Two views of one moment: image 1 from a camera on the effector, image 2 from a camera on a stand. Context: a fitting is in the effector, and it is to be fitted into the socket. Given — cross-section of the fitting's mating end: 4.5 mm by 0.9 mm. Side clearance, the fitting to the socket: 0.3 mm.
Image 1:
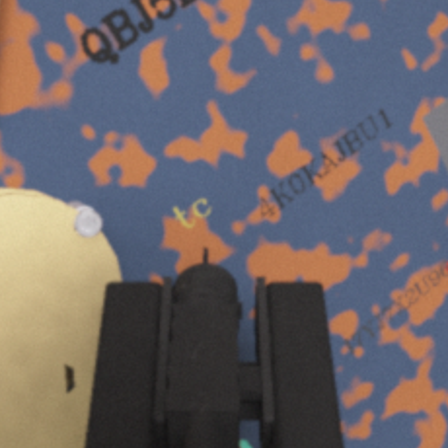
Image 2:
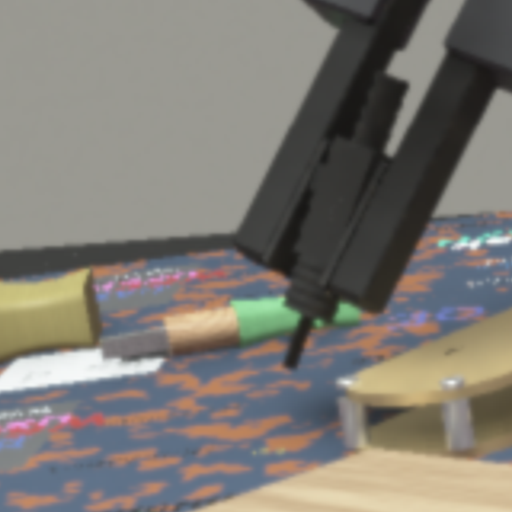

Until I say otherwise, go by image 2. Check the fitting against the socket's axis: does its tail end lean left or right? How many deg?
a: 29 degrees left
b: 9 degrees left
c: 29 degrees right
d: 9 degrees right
c

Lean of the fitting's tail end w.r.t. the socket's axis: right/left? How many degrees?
29 degrees right
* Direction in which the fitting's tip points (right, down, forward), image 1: [0.00, -0.56, 0.83]
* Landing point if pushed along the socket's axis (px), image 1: x=203, y=255
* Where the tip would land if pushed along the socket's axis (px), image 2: x=289, y=375
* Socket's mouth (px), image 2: x=451, y=351
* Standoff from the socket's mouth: 2 mm
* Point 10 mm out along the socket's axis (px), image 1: x=81, y=397

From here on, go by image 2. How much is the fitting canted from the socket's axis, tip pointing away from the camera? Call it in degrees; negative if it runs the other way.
-5

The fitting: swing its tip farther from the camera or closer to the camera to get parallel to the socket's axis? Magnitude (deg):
5 degrees farther

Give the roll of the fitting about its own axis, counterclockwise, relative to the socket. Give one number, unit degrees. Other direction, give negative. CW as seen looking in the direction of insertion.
+2
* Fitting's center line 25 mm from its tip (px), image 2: x=332, y=245
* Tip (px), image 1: x=205, y=256
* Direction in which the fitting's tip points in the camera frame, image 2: [-0.35, 0.92, 0.15]
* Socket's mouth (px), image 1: x=69, y=378
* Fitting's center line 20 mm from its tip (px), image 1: x=204, y=324
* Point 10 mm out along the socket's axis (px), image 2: x=443, y=300
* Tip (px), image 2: x=287, y=368

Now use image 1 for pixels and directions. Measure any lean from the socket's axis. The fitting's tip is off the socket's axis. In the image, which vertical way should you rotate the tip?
Down

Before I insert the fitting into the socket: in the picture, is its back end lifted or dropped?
Dropped

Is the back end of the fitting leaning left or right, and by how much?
Left, 19°

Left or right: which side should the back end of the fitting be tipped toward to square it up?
Right
